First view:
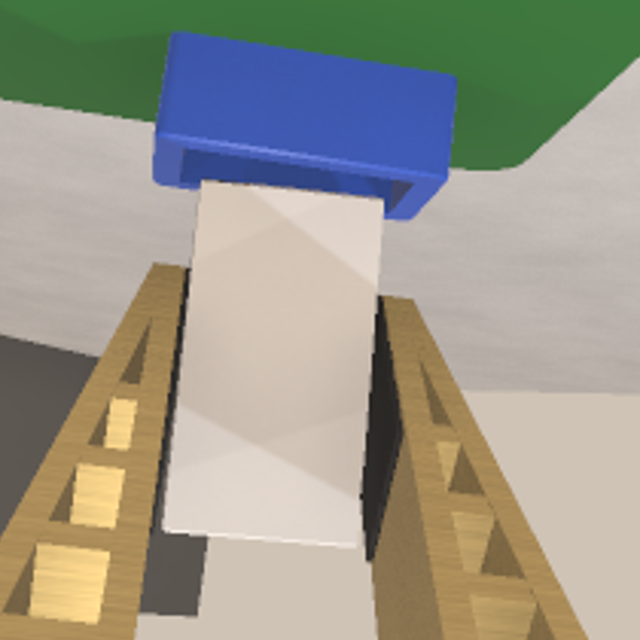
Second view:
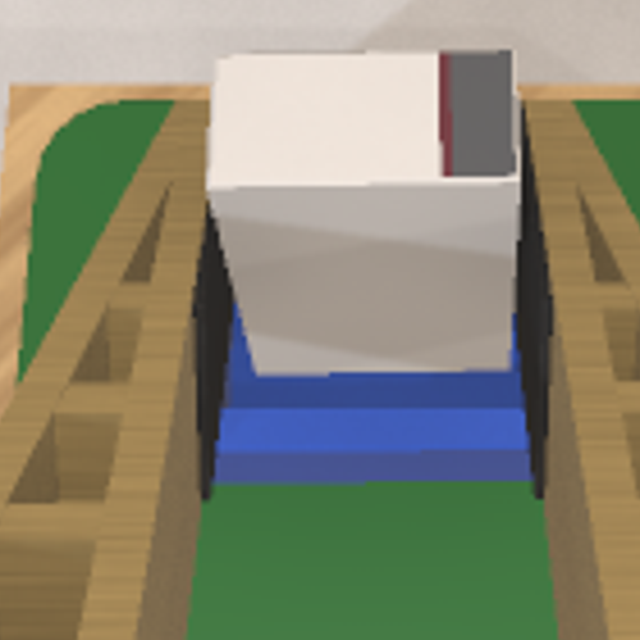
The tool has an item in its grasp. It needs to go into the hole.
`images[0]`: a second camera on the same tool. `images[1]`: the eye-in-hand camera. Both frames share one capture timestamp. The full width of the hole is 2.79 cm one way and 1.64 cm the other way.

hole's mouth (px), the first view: [292, 182]
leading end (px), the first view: [289, 195]
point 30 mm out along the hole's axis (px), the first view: [261, 426]
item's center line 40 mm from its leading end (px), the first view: [257, 530]
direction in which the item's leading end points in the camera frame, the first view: [0.09, -0.97, 0.23]
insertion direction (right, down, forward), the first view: [0.12, -0.95, 0.29]
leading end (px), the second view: [383, 315]
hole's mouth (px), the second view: [380, 318]
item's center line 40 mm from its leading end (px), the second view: [364, 118]
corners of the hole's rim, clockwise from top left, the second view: [228, 231], [531, 231], [538, 407], [221, 409]
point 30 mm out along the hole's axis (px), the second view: [381, 203]
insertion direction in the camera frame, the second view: [-0.03, 0.49, 0.87]
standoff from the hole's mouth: 2 mm
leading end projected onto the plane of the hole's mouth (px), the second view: [383, 321]
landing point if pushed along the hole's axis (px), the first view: [290, 181]
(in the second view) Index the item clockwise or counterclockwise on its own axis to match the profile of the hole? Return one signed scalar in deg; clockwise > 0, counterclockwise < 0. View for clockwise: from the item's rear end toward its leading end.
0.0
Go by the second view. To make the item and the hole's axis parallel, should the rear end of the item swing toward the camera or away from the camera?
toward
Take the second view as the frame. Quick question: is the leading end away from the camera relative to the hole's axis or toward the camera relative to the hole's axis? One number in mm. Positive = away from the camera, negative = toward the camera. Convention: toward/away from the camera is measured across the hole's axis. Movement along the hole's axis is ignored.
0
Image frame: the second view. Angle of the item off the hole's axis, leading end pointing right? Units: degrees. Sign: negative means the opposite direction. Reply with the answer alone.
+2.3
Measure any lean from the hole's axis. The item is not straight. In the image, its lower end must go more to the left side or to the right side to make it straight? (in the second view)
left
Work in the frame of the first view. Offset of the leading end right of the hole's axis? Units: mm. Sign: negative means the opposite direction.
0
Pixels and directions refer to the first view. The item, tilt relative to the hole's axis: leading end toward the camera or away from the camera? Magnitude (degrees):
toward, 3.9°
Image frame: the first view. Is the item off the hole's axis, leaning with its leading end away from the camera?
no
